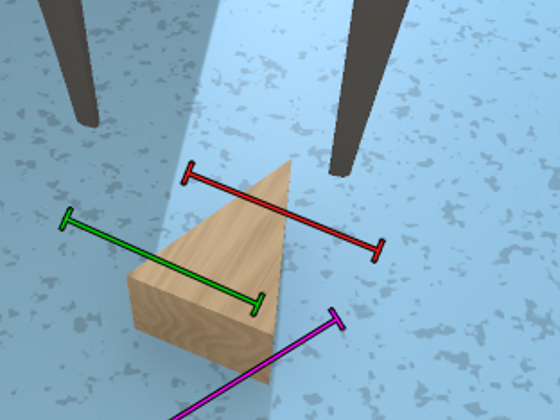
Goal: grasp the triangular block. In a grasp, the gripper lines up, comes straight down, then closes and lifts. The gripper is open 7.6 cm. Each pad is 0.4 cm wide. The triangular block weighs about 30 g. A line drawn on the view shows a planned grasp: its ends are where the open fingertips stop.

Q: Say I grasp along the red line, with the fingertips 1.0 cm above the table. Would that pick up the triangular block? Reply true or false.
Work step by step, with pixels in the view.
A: Open fingertips: (187, 173) and (378, 250)
Way in: clear.
The fingers overlap it by 1.9 cm from their tips.
Width at the pads: 0.5 cm
Once gripped, the pads press on it about 20° from head-on.
Weight: about 30 g
Center of mass: (231, 280), 3.9 cm horizontally from the middle of where it's gripped
The pads can hold that.
Answer: true
